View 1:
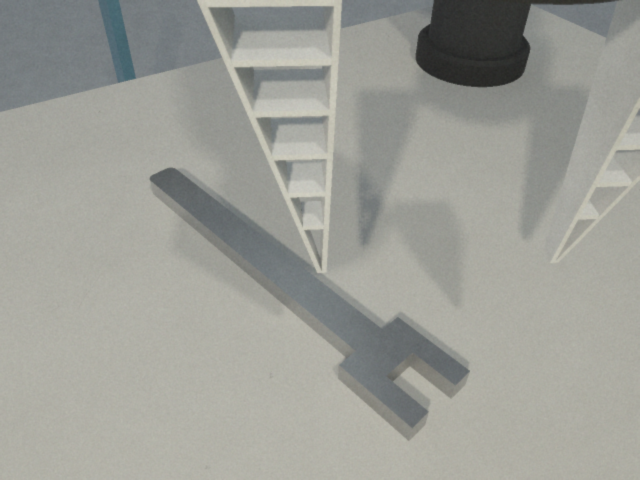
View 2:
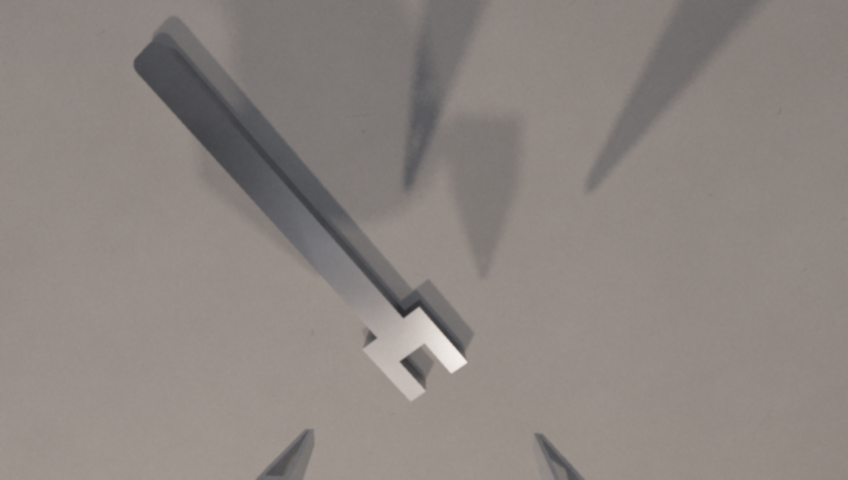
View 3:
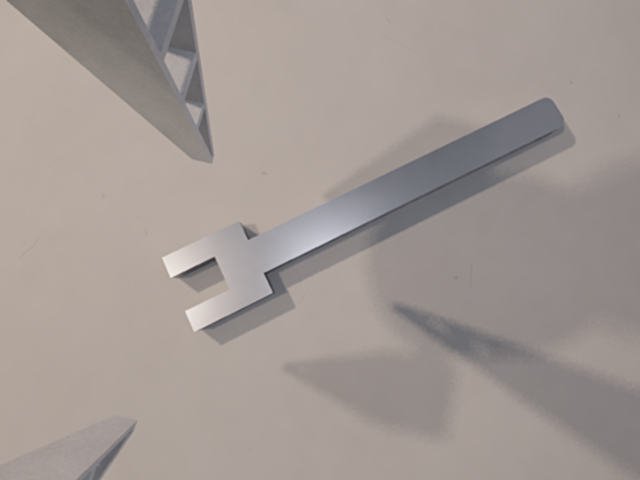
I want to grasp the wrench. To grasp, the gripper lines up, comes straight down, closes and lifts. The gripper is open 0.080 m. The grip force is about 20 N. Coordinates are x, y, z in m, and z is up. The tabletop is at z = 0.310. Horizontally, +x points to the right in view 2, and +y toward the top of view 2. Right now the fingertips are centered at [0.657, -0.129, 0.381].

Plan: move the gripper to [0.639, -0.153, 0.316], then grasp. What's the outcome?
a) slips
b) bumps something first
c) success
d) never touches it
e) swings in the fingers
e
